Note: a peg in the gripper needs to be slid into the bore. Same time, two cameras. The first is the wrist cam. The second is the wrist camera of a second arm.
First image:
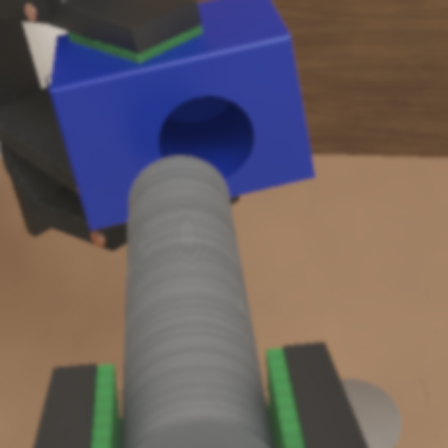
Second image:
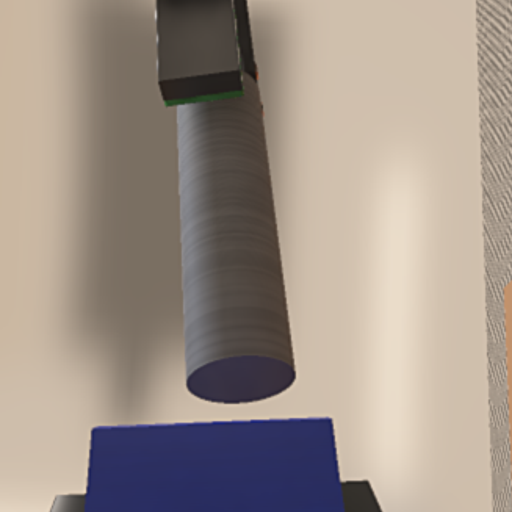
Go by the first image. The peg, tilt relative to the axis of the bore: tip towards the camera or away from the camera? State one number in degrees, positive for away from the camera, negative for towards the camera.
2
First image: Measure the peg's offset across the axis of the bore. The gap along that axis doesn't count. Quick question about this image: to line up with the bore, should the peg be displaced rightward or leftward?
It should be displaced rightward.
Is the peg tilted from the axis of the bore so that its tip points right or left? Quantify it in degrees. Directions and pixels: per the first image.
Right, 2 degrees
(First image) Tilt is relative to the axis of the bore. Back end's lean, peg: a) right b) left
b
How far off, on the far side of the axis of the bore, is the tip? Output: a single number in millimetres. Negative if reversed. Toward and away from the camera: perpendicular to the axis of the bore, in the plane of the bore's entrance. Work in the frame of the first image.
3.7
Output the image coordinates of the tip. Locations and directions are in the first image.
x=179, y=201
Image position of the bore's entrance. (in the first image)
x=206, y=140
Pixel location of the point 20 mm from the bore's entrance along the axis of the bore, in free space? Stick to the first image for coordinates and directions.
x=217, y=184
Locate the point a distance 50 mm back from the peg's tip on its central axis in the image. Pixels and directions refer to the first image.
x=190, y=360
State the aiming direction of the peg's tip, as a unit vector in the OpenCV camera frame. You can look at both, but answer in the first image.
[-0.09, -0.33, 0.94]
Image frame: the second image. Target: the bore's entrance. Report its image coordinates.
x=225, y=490
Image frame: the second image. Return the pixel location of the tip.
x=241, y=381
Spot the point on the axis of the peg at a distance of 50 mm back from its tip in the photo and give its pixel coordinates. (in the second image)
x=224, y=175
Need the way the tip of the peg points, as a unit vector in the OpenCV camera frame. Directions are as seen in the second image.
[0.09, 0.80, -0.59]
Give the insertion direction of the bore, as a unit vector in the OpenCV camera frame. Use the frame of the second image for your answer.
[0.06, 0.78, -0.62]
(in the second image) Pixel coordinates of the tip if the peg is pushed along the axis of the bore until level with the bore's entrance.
x=245, y=472
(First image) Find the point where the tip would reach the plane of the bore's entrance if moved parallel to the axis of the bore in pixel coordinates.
x=173, y=162
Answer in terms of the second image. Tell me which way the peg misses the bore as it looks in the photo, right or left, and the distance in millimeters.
Right, 3.7 millimeters
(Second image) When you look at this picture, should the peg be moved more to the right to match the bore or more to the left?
left
